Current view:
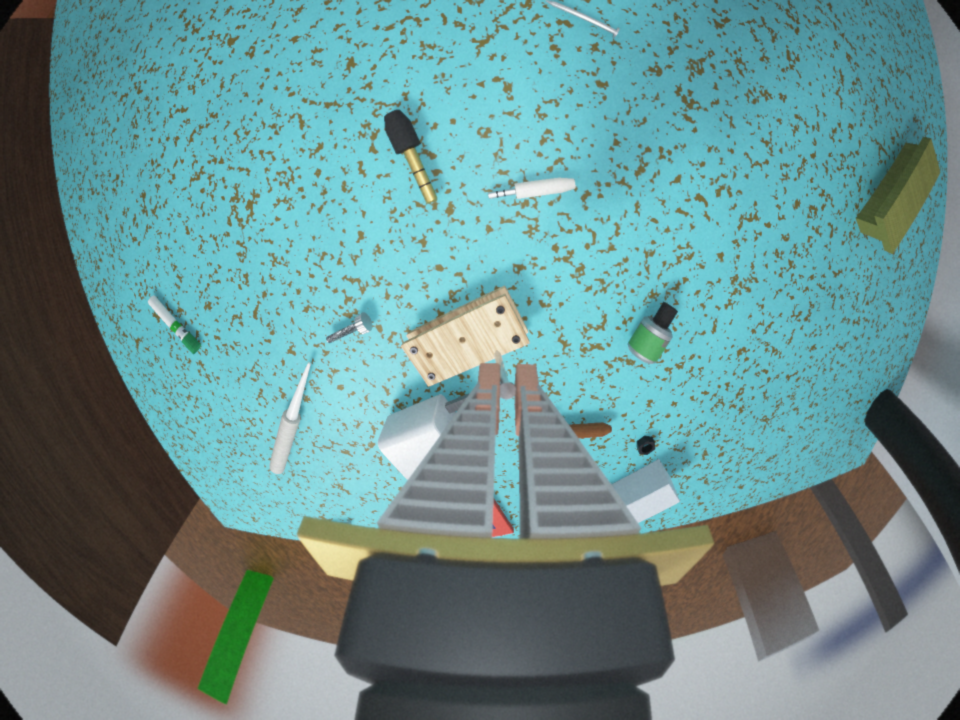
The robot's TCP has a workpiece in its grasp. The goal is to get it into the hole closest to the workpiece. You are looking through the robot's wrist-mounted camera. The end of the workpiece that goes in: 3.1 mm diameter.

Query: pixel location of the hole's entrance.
(497, 324)

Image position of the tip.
(496, 350)

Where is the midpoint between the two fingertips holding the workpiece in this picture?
(507, 377)

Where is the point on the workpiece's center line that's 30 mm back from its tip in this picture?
(504, 380)

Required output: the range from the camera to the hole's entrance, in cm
18.7 cm

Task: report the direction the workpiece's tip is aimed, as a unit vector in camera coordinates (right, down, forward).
[-0.06, -0.41, 0.91]

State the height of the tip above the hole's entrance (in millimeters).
26.6 mm

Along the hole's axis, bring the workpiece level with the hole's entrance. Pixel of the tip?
(497, 325)

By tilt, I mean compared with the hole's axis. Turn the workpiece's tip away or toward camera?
toward

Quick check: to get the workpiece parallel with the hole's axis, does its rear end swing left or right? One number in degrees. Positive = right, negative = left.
-6

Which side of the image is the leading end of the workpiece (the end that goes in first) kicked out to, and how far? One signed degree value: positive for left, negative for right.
6°
